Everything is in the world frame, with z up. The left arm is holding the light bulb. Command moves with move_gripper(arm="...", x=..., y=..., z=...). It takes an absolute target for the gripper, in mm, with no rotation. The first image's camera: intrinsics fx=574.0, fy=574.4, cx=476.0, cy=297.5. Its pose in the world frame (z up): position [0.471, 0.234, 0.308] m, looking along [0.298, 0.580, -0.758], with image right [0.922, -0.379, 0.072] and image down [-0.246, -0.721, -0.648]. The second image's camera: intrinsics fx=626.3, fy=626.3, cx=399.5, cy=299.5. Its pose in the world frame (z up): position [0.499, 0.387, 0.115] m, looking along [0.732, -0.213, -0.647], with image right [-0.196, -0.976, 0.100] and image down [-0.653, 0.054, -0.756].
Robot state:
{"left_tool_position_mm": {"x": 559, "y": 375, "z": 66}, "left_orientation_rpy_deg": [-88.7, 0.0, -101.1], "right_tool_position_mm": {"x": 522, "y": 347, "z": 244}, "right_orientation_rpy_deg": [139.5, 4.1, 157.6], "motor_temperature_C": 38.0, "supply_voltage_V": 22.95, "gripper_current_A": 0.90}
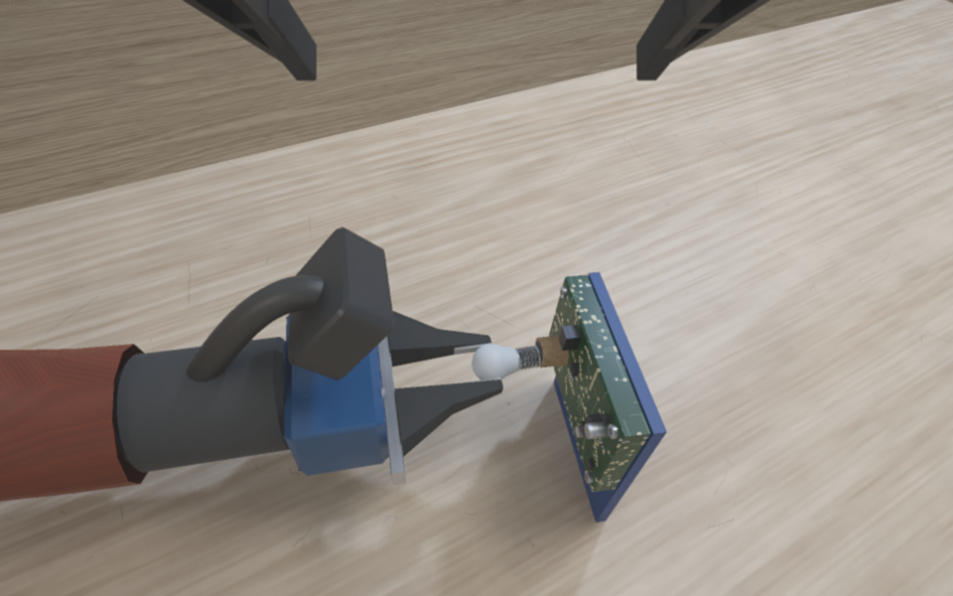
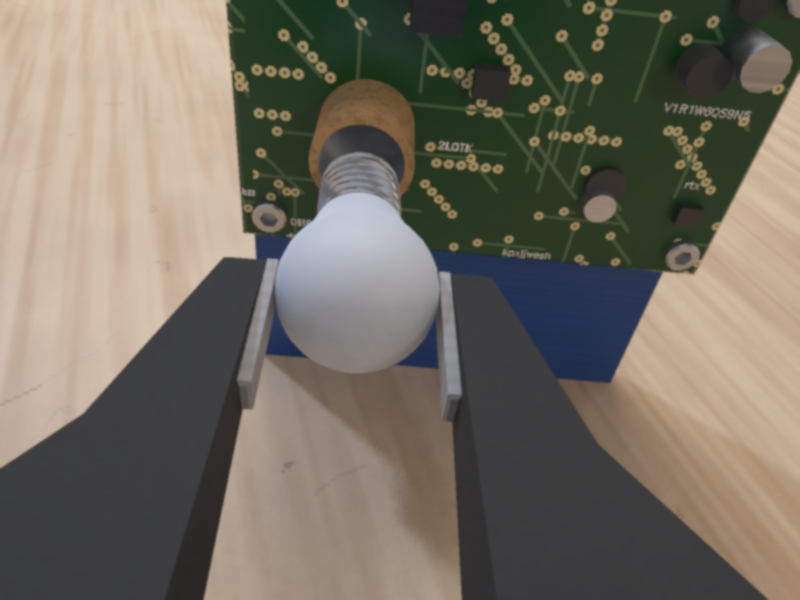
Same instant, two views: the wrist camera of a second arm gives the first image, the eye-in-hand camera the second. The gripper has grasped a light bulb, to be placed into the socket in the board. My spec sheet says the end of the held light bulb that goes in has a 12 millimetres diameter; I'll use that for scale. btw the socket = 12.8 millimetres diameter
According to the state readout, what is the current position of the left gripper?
{"x": 559, "y": 375, "z": 66}
